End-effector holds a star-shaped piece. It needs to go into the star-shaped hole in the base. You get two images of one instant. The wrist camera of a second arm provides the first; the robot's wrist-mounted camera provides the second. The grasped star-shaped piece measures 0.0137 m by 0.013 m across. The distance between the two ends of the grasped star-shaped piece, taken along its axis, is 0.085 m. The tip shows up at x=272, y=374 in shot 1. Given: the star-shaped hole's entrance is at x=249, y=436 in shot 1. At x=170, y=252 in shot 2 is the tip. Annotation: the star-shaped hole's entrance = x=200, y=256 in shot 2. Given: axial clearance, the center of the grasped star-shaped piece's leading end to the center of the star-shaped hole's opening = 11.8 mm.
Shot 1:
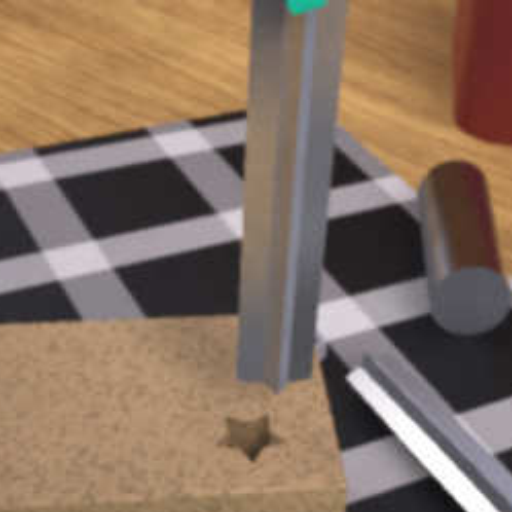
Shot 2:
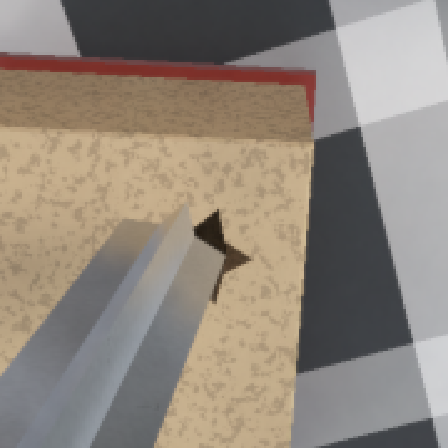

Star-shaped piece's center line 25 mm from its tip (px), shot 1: x=280, y=249
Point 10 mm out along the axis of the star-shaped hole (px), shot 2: x=196, y=281
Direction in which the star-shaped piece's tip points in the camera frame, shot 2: [0.08, -0.44, 0.90]
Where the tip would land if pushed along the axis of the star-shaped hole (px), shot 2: x=177, y=225
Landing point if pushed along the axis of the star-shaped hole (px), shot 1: x=270, y=423

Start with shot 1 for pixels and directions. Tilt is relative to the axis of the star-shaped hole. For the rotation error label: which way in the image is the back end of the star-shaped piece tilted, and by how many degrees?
Right, 2.0°

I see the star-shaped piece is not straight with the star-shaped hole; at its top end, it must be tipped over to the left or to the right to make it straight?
It must be tipped to the left.

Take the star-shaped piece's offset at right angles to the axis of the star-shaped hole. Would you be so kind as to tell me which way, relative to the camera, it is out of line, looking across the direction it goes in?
Away from the camera

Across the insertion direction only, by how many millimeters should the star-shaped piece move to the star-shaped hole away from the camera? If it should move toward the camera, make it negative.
-3.8 mm

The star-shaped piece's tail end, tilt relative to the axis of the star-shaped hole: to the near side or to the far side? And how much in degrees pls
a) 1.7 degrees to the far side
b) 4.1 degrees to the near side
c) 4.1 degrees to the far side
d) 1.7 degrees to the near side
c

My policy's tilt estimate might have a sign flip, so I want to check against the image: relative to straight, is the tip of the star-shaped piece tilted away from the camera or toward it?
The tip is tilted toward the camera.

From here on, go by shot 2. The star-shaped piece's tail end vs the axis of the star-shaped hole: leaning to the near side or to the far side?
Near side

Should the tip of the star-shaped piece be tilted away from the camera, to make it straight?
No
